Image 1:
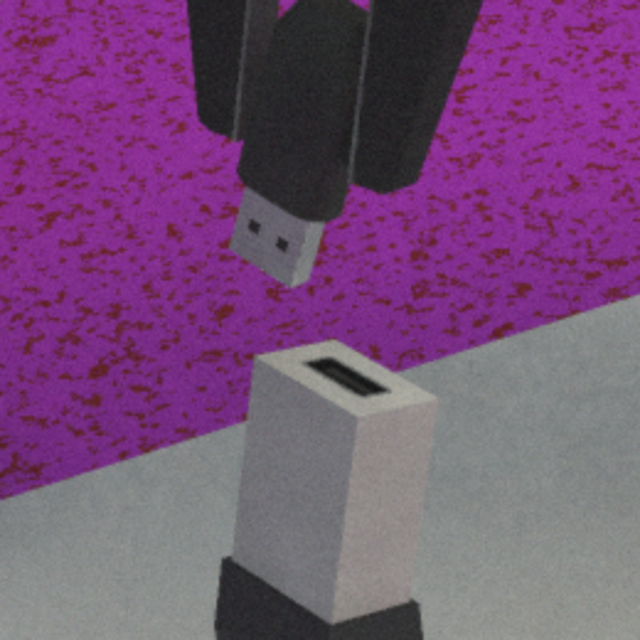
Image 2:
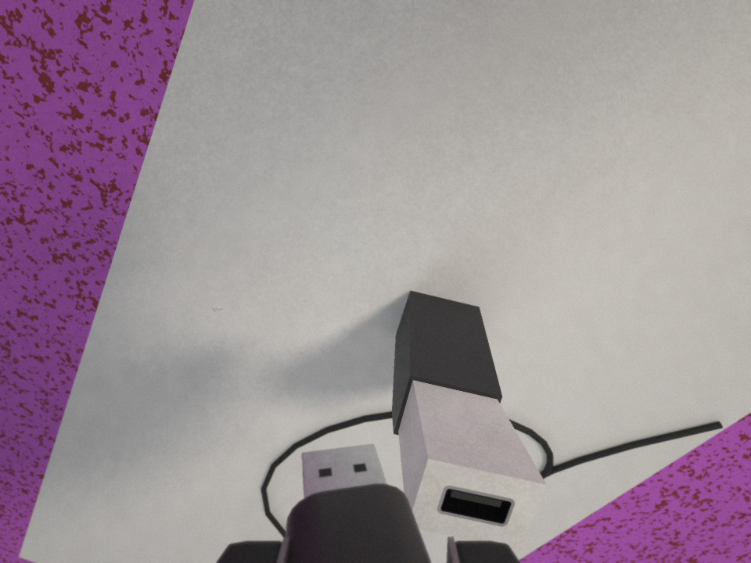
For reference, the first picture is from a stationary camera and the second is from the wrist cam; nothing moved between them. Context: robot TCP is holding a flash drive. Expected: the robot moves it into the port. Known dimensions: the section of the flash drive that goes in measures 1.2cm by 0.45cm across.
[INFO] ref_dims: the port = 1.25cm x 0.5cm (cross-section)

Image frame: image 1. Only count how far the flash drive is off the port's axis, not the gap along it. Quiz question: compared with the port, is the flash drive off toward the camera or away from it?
Away from it
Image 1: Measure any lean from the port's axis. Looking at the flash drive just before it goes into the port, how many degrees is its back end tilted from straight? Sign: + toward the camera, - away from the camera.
+9°
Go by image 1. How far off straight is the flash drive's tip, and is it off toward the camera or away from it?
9°, away from the camera
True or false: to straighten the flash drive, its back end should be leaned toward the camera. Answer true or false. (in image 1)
false
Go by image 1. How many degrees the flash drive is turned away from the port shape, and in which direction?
14° counterclockwise
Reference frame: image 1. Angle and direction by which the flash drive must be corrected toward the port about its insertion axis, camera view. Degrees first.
14° clockwise
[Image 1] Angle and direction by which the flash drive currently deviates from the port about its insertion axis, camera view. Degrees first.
14° counterclockwise
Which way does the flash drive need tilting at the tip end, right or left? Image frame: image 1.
Right
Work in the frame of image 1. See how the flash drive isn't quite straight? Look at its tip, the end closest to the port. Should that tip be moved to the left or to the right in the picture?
Right
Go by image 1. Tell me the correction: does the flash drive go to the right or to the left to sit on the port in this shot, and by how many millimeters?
To the right, 12.9 millimeters
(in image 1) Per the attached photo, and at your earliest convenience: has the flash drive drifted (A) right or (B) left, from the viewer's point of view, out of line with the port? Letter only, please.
B
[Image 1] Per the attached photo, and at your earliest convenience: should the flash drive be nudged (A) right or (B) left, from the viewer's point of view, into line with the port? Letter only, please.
A
